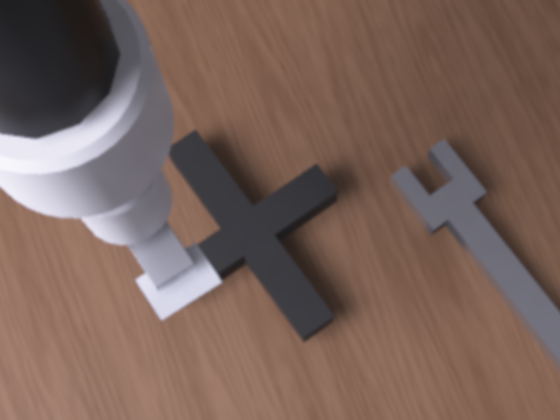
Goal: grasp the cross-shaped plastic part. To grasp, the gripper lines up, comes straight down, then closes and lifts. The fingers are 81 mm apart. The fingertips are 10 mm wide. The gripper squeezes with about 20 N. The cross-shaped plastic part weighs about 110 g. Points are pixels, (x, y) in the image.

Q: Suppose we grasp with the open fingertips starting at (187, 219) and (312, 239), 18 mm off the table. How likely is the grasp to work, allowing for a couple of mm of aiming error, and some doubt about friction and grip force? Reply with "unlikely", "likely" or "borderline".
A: borderline
